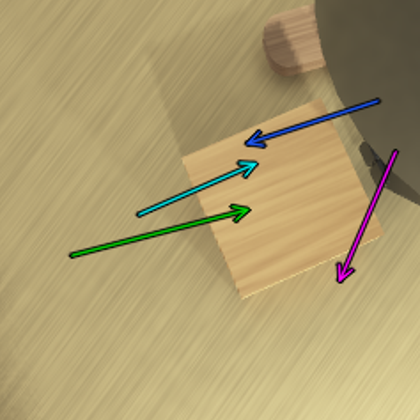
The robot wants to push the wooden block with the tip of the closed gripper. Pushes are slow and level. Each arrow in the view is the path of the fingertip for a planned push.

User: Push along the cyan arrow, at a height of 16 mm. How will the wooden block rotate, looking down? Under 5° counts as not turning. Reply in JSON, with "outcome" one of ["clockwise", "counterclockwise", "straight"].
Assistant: {"outcome": "clockwise"}
